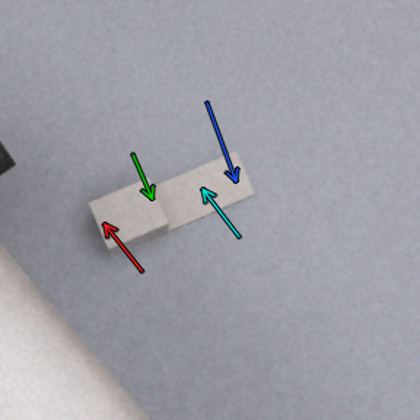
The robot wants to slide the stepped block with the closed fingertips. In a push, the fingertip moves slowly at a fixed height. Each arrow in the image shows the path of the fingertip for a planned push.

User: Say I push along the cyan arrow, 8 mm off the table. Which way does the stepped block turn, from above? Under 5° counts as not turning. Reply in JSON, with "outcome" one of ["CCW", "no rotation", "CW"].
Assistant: {"outcome": "CCW"}
